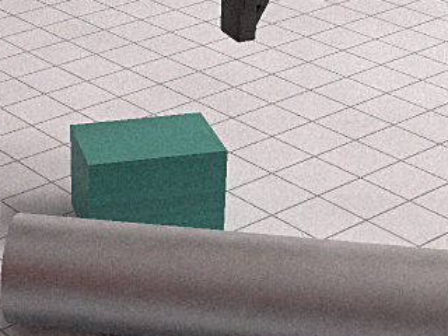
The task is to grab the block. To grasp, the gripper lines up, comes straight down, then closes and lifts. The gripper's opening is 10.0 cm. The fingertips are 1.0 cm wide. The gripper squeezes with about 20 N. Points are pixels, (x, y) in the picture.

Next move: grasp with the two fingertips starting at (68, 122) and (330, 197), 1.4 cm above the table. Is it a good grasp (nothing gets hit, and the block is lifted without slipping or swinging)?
No
